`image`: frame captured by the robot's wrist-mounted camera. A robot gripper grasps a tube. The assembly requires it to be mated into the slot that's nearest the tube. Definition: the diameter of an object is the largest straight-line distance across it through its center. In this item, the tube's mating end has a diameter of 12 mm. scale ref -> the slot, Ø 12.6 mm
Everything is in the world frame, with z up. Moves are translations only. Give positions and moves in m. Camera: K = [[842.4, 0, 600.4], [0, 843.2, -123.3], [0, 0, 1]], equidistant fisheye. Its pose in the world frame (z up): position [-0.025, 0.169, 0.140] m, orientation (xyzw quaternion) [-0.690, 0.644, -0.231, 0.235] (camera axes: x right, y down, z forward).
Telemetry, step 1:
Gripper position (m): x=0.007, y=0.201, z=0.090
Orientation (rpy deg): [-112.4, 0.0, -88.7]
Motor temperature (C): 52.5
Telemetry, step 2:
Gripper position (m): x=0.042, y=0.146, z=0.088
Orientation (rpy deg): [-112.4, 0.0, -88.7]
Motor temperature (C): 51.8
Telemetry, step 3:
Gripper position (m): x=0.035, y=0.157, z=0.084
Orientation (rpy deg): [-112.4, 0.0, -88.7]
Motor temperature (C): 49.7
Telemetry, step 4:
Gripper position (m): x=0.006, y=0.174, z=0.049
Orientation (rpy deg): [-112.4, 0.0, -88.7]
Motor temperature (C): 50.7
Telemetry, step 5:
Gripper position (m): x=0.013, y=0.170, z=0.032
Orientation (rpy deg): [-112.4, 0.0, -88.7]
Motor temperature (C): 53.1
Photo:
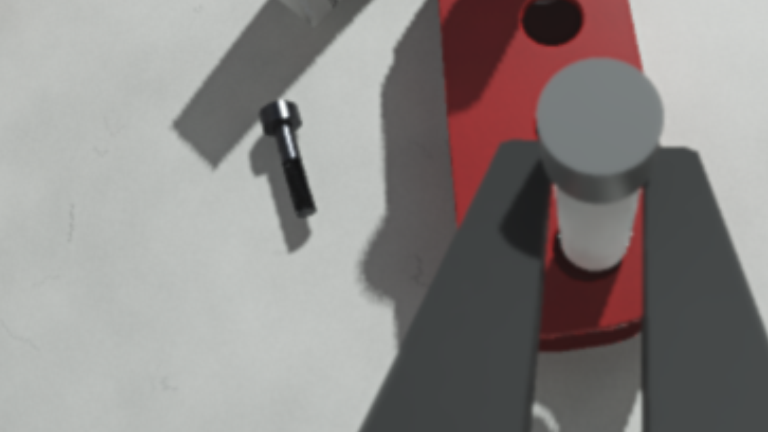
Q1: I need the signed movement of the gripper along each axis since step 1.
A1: x=0.006, y=-0.031, z=-0.058
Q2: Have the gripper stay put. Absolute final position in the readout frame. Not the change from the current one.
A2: x=0.013, y=0.170, z=0.032
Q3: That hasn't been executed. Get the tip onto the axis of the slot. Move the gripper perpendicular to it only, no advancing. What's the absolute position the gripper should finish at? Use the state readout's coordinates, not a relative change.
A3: x=0.012, y=0.171, z=0.032
